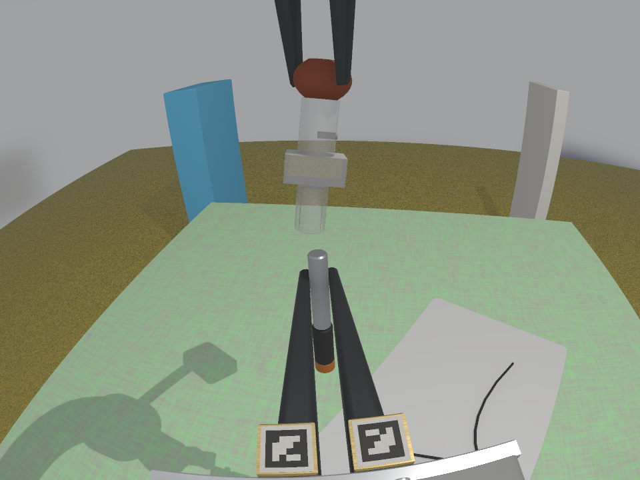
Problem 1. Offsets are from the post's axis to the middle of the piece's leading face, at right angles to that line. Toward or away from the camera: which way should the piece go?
Toward the camera
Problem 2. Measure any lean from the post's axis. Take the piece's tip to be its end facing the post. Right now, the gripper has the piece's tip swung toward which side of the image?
Left
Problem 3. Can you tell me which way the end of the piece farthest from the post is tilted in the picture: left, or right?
Right
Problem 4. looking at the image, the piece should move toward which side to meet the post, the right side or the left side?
the right side
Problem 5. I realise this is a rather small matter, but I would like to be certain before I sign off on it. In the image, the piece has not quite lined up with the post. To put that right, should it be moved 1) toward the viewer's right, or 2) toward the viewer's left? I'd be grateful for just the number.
1
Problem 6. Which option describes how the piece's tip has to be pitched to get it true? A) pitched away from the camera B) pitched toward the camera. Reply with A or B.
A
